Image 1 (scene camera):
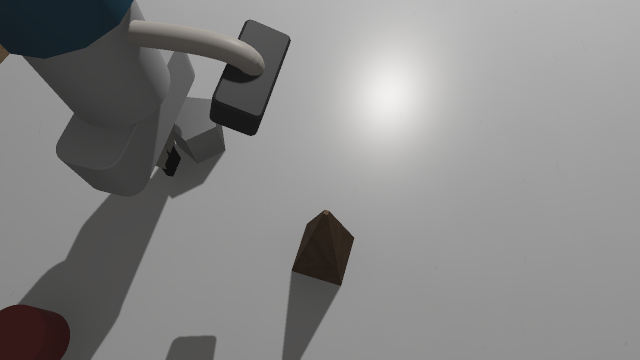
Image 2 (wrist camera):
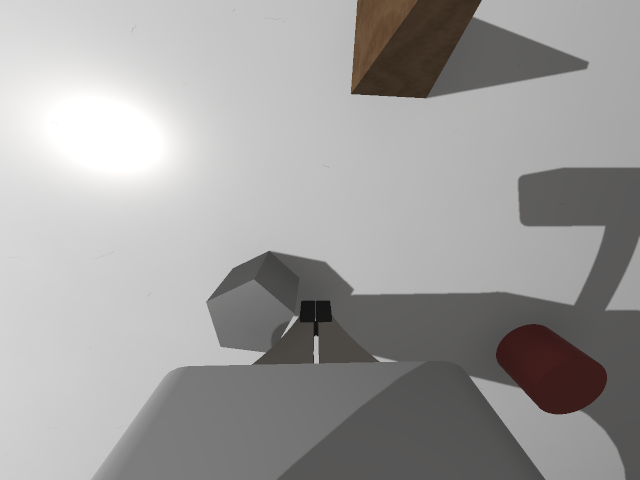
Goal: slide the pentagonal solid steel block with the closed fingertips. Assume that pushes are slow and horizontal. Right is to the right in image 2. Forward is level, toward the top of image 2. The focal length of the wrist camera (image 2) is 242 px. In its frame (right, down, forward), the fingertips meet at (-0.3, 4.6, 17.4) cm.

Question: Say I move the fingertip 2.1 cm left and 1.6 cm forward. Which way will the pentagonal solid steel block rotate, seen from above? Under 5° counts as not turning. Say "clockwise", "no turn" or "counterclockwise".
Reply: counterclockwise

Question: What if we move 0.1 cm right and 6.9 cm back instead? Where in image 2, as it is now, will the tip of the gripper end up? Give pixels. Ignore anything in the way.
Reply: (317, 379)

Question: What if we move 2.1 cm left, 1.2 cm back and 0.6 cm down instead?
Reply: (287, 314)

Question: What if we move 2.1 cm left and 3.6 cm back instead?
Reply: (288, 346)
